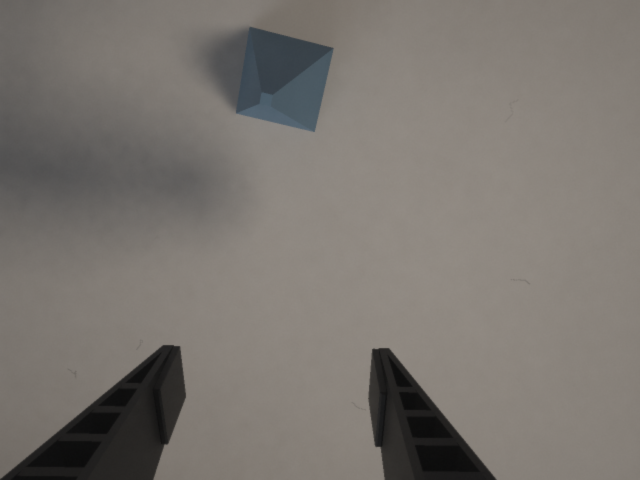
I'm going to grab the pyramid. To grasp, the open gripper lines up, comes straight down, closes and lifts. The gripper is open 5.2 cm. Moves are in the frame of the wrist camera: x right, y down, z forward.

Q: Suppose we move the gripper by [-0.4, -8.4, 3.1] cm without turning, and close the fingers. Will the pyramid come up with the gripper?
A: Yes

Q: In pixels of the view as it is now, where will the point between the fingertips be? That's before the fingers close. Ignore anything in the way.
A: [274, 105]

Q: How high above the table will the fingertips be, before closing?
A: 5.8 cm

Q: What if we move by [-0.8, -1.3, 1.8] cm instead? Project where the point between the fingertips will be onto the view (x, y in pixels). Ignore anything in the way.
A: [258, 314]

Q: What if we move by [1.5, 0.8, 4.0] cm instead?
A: [328, 363]

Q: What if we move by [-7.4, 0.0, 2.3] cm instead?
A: [60, 352]
